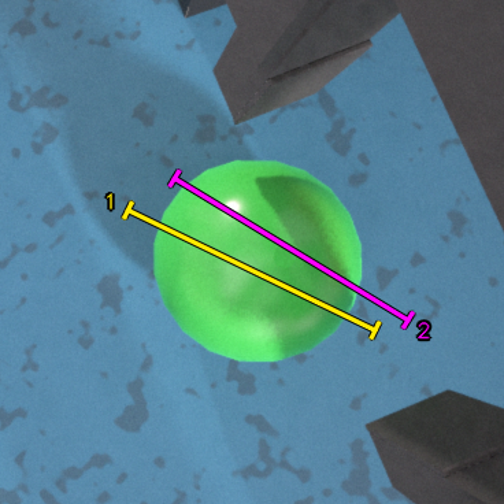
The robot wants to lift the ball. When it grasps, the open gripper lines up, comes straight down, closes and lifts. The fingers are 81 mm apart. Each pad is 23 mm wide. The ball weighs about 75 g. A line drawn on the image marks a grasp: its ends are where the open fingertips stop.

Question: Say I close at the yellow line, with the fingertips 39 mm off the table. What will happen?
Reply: It's held firmly, and lifts cleanly.
